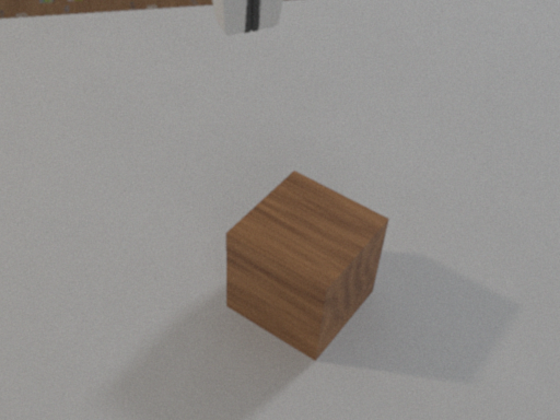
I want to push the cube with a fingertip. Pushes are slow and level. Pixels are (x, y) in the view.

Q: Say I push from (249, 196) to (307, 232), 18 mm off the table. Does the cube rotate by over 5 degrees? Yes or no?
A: Yes
